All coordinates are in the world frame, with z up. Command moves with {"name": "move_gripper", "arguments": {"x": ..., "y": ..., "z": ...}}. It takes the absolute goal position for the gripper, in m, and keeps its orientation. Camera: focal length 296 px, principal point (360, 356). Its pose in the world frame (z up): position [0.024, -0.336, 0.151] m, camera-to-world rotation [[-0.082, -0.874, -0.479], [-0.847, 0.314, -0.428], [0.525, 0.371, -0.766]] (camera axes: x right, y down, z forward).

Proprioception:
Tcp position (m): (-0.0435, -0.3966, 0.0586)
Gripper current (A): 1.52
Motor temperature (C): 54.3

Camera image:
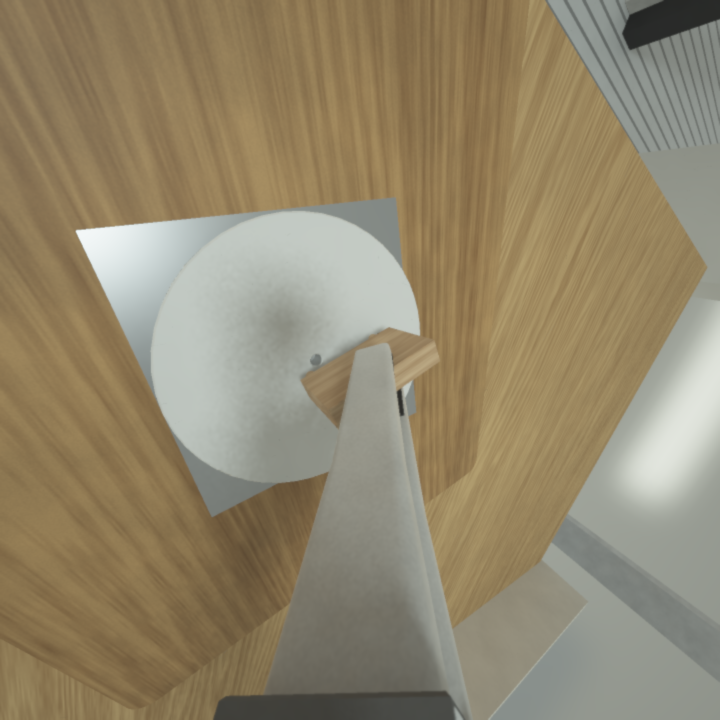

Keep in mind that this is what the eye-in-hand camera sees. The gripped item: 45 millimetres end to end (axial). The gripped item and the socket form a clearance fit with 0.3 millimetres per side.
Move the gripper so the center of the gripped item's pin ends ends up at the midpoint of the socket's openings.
{"name": "move_gripper", "arguments": {"x": -0.0417, "y": -0.4024, "z": 0.0567}}

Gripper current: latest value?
1.52 A
